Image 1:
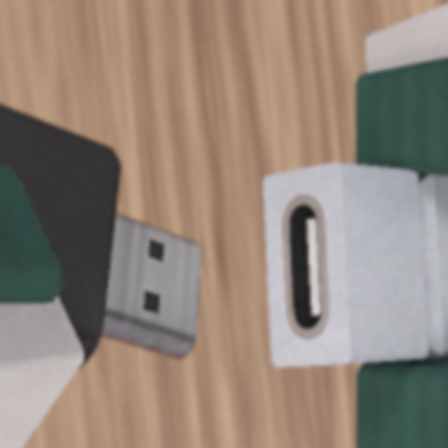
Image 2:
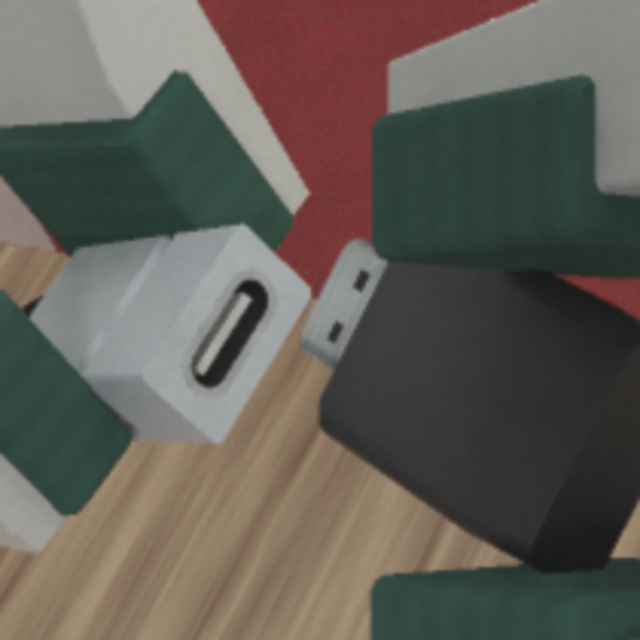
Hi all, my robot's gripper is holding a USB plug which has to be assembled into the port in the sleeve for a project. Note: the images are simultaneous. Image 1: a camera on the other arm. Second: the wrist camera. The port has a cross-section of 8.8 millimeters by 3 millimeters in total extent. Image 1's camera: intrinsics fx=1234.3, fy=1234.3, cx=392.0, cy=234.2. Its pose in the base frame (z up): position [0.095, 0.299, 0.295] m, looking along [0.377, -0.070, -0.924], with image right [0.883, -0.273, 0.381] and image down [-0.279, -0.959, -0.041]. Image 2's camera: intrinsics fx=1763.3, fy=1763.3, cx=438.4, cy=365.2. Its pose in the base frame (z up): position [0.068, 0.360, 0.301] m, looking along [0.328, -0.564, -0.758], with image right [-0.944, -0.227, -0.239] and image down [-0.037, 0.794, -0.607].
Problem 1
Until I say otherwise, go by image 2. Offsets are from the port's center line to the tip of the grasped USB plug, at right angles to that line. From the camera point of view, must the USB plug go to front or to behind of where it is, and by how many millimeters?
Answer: To front, 1.2 mm
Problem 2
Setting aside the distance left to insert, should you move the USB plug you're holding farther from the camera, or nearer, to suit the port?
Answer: Nearer
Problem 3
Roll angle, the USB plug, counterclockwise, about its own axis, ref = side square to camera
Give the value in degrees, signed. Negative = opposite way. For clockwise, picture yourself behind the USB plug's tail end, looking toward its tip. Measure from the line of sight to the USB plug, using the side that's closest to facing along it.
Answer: 5
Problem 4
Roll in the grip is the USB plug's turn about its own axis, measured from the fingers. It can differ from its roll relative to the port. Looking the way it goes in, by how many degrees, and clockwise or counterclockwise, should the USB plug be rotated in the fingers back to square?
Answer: It should be rotated 17° counterclockwise back to square.
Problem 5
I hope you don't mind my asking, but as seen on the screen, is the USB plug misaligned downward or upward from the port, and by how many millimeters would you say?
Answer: Upward, 1.9 mm
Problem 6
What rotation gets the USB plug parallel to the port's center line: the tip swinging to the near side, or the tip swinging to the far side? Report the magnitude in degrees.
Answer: 4° to the near side
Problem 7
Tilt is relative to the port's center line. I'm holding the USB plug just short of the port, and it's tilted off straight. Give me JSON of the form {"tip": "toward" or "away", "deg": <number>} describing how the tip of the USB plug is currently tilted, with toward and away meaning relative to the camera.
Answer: {"tip": "away", "deg": 4}
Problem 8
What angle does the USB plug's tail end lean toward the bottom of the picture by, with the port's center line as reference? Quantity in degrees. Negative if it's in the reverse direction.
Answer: 21
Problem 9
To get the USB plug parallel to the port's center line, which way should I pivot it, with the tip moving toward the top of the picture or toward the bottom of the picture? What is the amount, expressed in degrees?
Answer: 21° down
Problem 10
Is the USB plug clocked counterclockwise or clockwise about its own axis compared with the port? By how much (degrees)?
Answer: 19° counterclockwise
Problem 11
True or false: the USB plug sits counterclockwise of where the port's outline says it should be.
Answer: True.
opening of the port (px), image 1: [305, 266]
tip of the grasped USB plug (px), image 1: [191, 300]
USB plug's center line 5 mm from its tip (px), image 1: [119, 276]
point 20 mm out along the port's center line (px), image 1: [52, 264]
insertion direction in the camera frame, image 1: [0.67, 0.03, 0.74]
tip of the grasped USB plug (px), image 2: [334, 296]
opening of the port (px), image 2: [230, 333]
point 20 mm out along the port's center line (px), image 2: [417, 321]
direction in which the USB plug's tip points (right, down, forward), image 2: [-0.58, -0.35, 0.73]
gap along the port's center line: 10.4 mm
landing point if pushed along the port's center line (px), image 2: [242, 303]
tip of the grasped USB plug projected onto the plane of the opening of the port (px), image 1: [311, 298]
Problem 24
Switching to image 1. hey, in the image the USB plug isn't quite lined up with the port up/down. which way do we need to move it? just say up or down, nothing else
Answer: up
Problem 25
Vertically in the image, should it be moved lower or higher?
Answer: Higher
